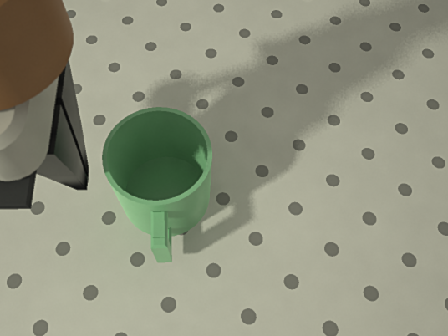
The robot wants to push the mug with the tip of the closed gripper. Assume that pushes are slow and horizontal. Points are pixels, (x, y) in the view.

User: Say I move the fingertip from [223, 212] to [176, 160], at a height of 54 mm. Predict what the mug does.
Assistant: It slides, and turns counterclockwise by about 45° (seen from above).
